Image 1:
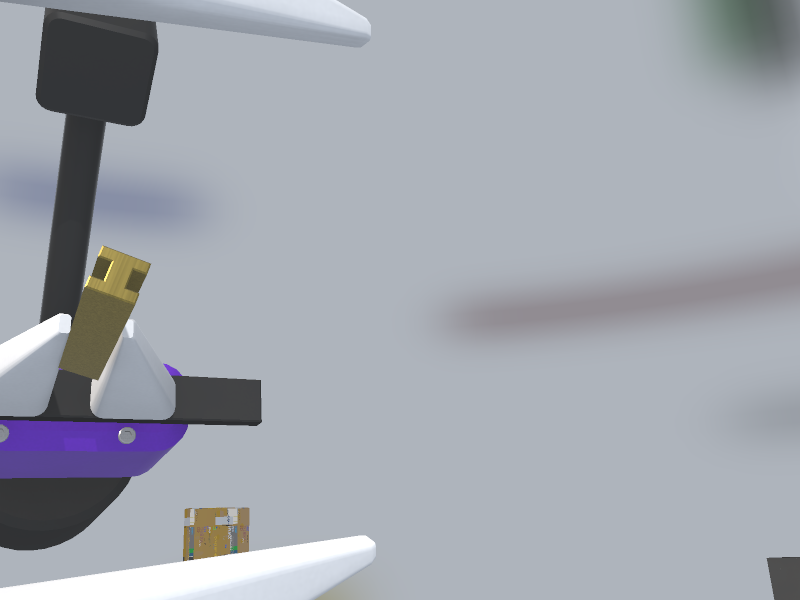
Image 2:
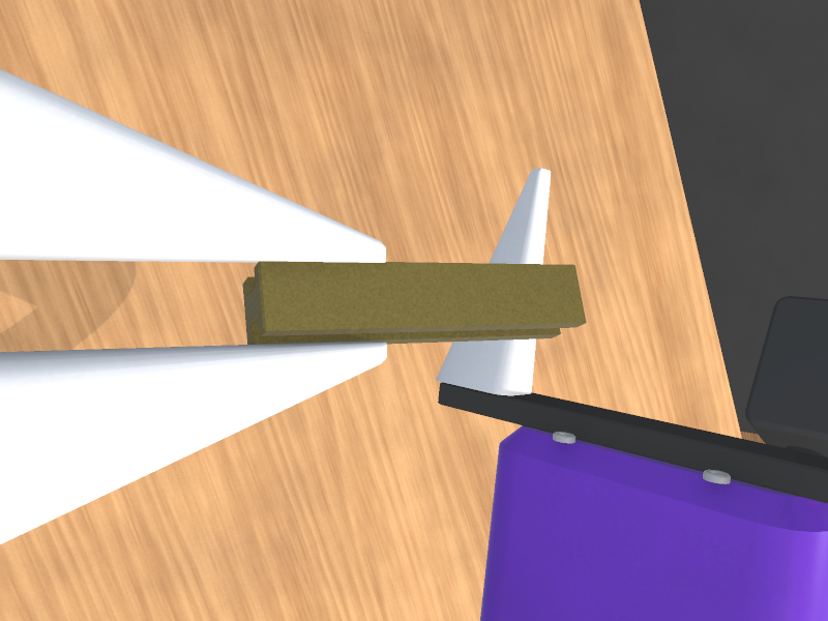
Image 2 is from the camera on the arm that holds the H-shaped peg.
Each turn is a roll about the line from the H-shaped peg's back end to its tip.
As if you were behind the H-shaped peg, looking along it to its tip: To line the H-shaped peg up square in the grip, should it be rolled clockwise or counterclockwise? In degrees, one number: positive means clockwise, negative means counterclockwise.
+16
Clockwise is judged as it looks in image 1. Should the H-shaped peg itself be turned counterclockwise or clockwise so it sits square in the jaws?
counterclockwise
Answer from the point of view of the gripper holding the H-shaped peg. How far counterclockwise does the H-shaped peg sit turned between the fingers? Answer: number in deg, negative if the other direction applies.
+16
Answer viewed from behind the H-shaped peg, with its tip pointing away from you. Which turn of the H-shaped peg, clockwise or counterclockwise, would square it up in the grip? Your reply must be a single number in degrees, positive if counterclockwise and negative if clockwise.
-16
